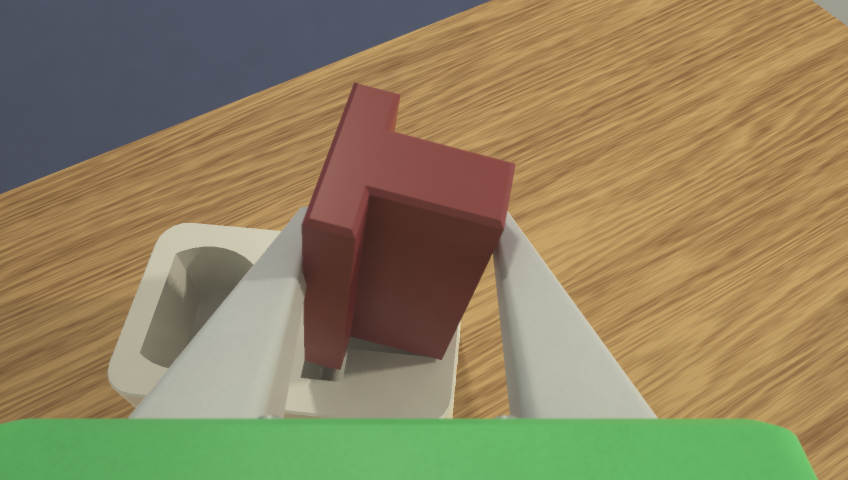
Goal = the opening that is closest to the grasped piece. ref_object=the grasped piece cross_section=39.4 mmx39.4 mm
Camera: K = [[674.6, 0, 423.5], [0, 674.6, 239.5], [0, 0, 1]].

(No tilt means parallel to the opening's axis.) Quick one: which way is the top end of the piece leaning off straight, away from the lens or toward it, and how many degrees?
Toward the lens, 4°
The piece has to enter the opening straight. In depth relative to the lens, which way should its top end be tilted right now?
Away from the lens
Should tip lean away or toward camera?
toward
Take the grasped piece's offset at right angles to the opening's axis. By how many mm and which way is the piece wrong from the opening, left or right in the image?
2.2 mm right
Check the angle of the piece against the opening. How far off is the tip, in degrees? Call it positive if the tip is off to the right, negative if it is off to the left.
-8°
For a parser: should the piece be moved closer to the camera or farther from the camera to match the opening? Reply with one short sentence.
It should be moved farther from the camera.
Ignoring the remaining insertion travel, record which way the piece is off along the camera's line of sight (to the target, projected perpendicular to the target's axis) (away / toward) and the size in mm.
Toward, 0.9 mm
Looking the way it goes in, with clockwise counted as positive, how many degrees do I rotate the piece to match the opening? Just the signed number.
-6
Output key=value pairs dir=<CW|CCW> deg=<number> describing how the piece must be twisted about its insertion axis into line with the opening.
dir=CCW deg=6
